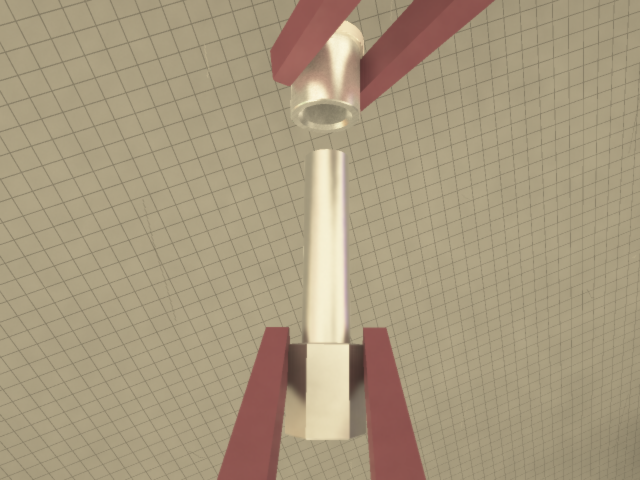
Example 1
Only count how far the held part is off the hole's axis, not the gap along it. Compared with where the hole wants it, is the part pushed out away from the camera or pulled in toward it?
Pushed out
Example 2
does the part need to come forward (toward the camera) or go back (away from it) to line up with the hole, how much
forward, 1.8 mm
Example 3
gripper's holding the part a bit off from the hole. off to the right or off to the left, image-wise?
to the right
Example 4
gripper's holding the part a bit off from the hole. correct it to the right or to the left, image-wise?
to the left
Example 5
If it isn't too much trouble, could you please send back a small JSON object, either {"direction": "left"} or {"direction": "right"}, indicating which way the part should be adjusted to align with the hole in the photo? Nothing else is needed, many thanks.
{"direction": "left"}
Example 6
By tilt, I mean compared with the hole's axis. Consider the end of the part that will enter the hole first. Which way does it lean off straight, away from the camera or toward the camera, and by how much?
Away from the camera, 2°
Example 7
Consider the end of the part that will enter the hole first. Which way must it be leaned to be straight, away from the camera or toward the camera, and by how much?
Toward the camera, 2°
